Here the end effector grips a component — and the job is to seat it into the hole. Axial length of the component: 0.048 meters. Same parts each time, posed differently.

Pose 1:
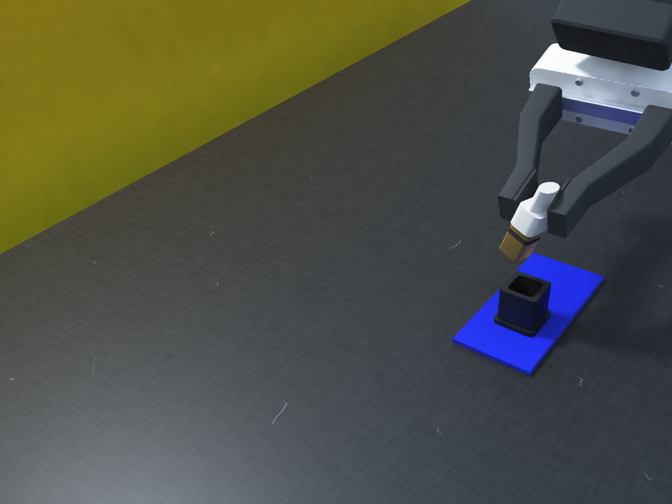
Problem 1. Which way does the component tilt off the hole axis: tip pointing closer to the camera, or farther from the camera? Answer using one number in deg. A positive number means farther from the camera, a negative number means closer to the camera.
3

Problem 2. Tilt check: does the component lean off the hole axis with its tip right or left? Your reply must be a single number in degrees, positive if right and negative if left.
-18

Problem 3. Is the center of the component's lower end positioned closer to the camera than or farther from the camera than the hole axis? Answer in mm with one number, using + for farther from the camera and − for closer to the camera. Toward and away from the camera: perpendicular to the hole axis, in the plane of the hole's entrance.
3.9
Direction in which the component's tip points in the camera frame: [-0.22, 0.72, 0.65]
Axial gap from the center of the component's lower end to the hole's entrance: 20.4 mm

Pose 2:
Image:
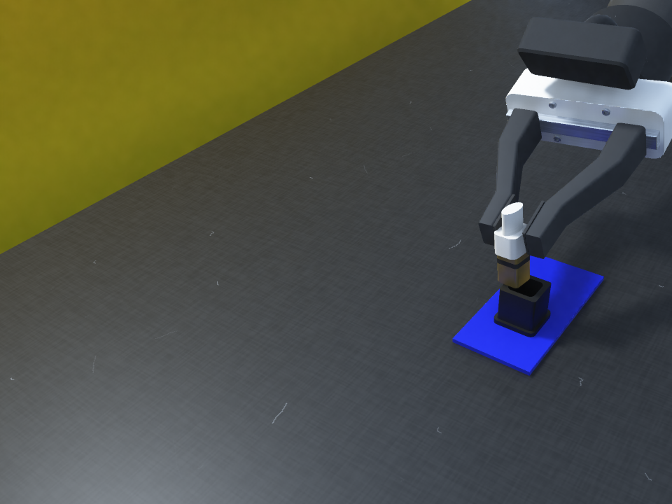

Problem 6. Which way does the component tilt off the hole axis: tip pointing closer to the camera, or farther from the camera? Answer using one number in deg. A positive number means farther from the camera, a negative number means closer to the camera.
-3

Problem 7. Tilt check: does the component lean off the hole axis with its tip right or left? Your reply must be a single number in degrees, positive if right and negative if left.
6

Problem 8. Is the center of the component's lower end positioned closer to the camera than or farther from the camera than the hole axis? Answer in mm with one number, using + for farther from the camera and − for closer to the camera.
3.3
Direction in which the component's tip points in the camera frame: [0.14, 0.86, 0.50]
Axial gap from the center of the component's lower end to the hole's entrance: 1.0 mm

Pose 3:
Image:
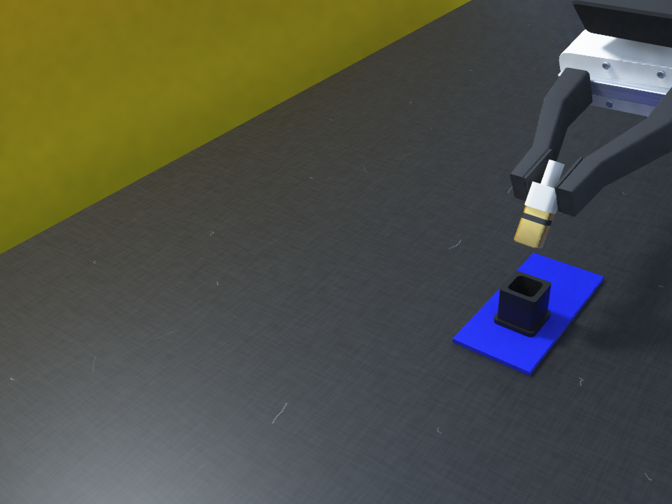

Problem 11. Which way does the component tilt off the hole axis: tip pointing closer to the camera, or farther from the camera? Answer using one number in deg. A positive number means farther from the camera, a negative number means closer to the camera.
-28

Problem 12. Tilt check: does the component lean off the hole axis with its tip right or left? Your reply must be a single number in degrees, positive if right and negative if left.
-13

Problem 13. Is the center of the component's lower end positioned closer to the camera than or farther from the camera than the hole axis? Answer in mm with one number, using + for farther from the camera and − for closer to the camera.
-2.9
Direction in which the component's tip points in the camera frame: [-0.29, 0.94, 0.18]
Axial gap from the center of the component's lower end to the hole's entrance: 31.3 mm

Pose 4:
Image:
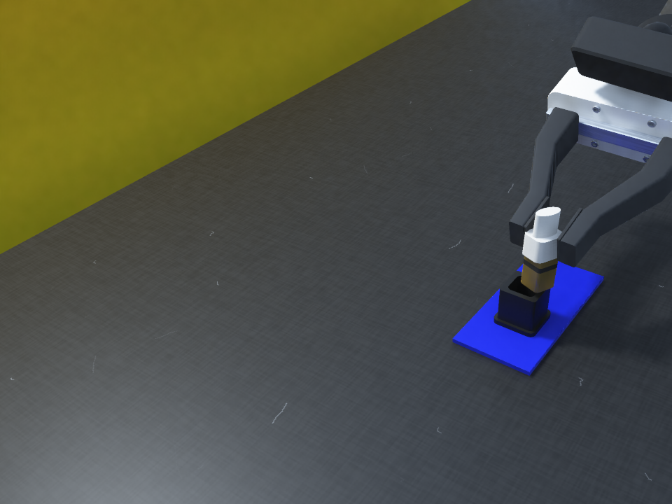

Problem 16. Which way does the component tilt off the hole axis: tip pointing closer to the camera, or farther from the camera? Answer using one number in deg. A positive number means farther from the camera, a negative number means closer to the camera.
-4

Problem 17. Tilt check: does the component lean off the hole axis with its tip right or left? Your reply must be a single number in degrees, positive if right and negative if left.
-1

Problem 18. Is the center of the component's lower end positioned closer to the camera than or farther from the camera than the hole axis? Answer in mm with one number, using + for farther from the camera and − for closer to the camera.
-1.7
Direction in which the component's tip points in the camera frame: [0.02, 0.86, 0.52]
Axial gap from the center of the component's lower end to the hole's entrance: 3.3 mm

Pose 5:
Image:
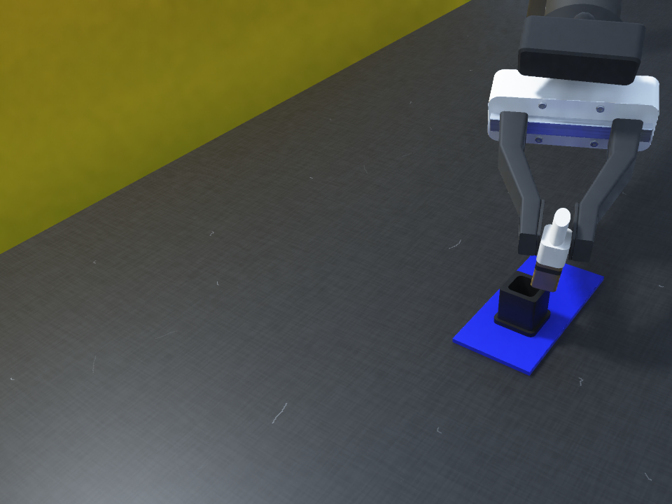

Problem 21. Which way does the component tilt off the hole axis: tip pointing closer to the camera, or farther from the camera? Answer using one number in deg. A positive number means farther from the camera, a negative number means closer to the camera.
6

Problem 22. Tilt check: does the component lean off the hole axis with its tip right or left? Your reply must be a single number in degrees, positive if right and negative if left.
-5

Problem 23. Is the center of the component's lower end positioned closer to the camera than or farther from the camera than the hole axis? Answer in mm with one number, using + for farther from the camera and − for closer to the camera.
-4.0
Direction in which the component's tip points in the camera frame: [0.00, 0.74, 0.67]
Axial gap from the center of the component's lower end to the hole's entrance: 7.7 mm

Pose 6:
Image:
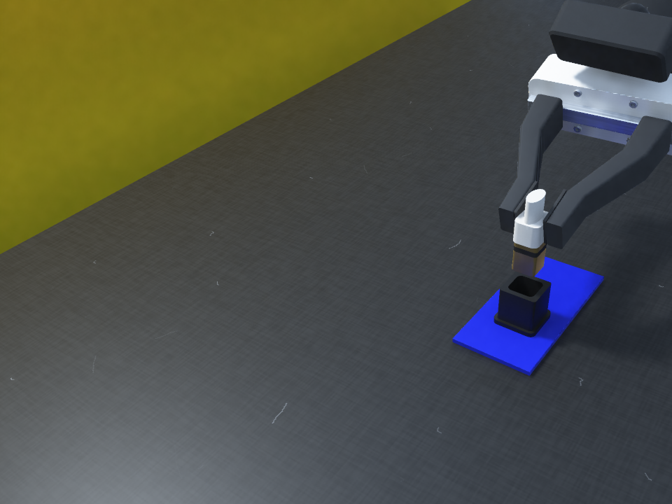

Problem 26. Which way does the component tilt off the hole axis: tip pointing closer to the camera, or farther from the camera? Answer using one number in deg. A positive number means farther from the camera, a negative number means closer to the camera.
0

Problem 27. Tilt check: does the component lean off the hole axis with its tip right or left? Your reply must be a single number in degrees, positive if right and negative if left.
0

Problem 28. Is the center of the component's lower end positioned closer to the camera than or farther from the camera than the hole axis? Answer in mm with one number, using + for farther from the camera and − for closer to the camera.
0.0
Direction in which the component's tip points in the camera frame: [0.06, 0.82, 0.56]
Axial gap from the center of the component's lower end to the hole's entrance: 13.3 mm

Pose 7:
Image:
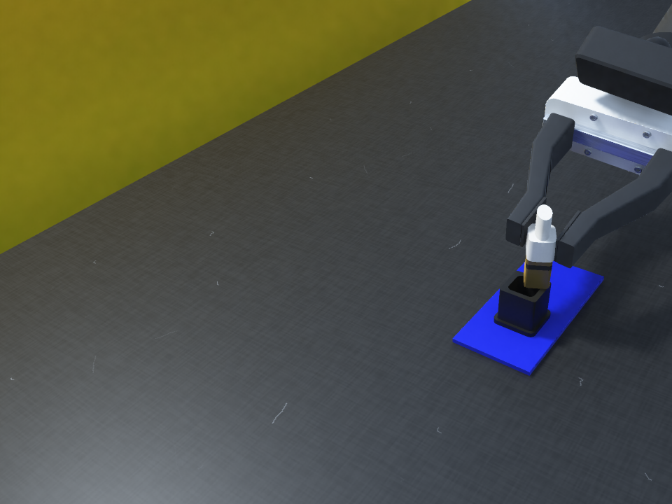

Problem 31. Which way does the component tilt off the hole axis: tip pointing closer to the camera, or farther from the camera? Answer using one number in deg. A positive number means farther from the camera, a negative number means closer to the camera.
0

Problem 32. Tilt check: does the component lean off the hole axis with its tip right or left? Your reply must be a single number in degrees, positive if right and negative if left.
0

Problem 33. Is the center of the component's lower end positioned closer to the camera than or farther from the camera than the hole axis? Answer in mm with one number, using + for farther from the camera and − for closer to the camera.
5.6
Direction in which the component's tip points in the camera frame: [0.06, 0.82, 0.57]
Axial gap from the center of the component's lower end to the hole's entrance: 0.2 mm

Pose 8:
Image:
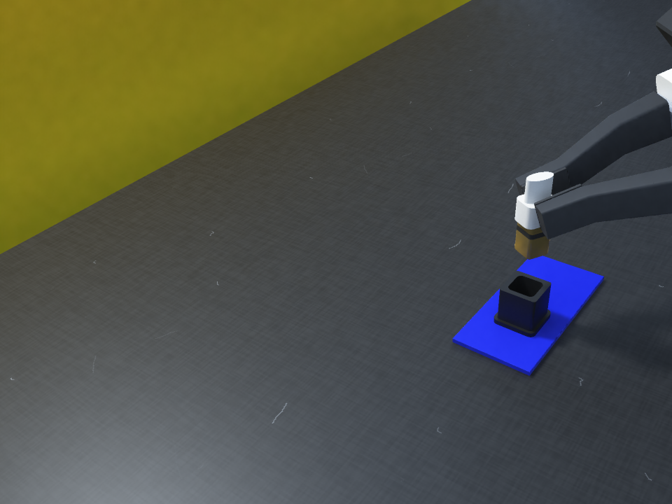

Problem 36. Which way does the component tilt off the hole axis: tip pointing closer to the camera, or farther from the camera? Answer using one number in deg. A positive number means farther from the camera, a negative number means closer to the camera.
-1

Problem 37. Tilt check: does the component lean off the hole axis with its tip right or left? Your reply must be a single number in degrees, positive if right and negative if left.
0

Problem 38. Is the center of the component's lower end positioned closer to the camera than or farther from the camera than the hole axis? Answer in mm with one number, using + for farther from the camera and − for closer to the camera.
1.9
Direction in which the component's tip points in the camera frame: [0.05, 0.83, 0.56]
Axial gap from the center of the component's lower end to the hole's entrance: 23.9 mm
